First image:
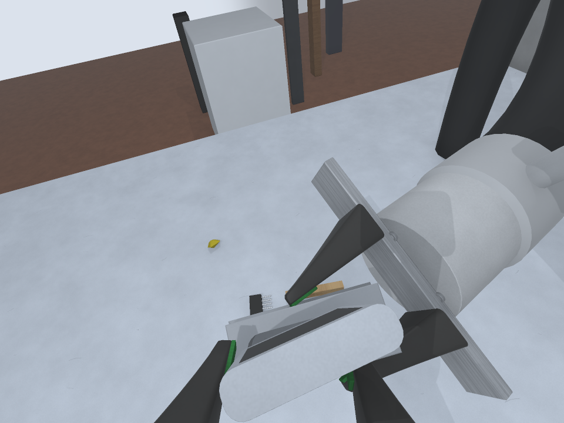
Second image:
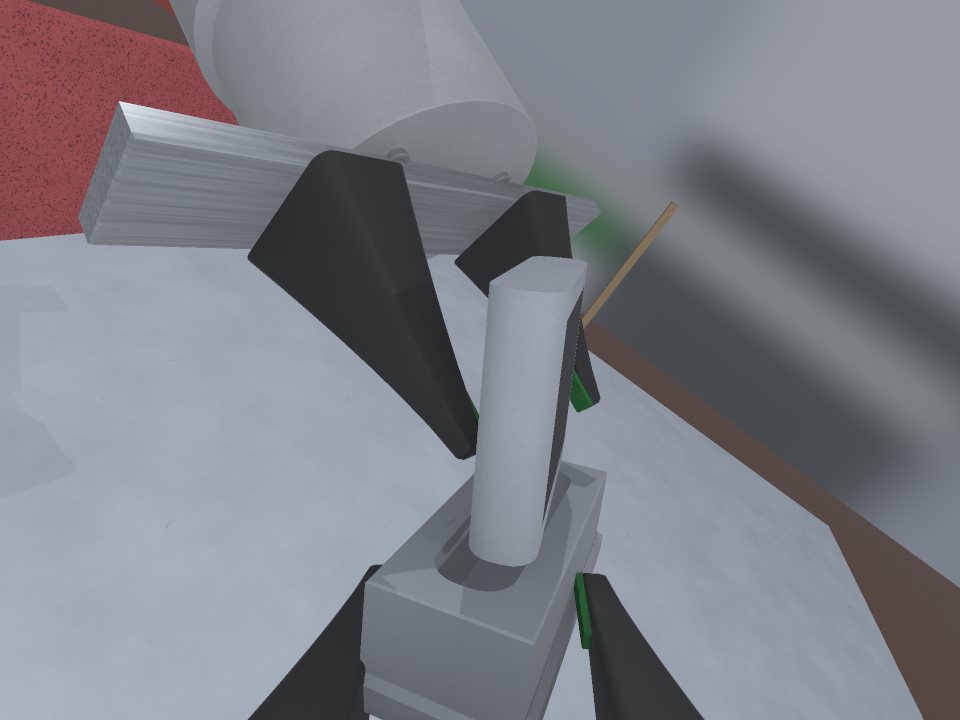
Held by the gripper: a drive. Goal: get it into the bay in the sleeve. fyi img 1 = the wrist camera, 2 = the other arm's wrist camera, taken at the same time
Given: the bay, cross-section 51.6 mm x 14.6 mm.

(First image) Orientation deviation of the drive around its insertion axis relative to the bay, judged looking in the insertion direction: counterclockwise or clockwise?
counterclockwise
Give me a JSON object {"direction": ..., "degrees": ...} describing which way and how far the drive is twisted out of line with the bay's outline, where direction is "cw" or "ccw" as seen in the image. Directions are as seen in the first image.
{"direction": "ccw", "degrees": 7.7}
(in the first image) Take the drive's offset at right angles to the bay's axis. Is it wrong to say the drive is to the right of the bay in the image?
Yes
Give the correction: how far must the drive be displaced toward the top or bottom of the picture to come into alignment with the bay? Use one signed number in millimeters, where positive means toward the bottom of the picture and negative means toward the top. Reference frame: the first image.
-1.5 mm
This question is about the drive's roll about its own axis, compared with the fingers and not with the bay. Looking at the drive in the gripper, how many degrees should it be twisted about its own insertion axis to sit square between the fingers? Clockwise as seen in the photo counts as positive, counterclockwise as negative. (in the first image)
24.6°
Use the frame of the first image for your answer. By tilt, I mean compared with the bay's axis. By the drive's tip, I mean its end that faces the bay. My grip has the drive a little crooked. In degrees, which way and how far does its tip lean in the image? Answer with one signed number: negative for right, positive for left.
3.3°
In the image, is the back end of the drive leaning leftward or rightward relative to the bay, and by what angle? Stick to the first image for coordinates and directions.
Rightward, 3.3°
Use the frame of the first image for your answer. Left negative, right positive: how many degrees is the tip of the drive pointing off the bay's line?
-3.3°
